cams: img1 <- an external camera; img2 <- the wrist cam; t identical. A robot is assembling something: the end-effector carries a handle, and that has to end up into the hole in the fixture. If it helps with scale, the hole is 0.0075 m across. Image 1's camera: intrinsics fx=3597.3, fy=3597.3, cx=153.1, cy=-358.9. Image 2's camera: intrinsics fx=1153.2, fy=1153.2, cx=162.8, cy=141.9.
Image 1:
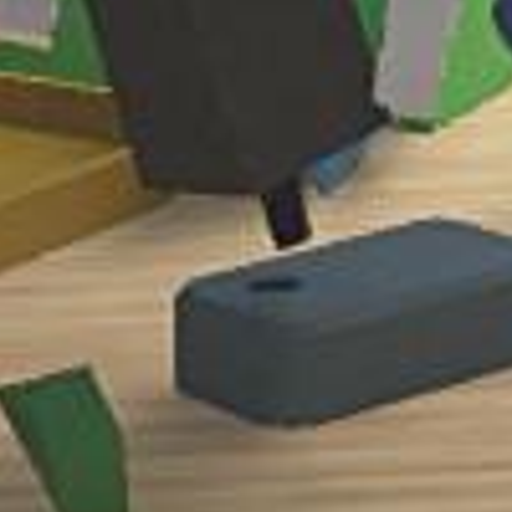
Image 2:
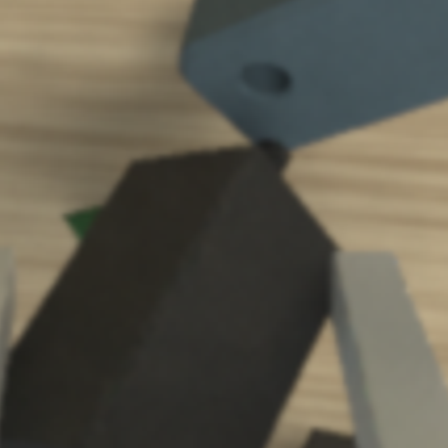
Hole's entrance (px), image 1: [273, 283]
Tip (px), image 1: [293, 241]
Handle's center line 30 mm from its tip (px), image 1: [229, 37]
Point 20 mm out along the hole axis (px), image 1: [270, 143]
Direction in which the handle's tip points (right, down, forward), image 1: [0.30, 0.95, 0.13]
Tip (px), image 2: [275, 150]
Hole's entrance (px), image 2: [265, 82]
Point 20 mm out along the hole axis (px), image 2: [244, 188]
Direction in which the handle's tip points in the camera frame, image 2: [0.46, -0.72, 0.52]
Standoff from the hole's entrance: 7.8 mm
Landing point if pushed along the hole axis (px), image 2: [282, 110]
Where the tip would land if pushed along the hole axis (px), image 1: [294, 296]

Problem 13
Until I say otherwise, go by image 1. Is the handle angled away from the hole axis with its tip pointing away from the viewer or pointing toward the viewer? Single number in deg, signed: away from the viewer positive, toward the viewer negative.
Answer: 1

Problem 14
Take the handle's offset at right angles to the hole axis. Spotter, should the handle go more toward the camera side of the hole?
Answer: No

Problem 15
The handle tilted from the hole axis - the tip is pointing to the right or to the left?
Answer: Right

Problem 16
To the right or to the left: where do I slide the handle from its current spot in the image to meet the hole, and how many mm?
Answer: To the left, 2.9 mm
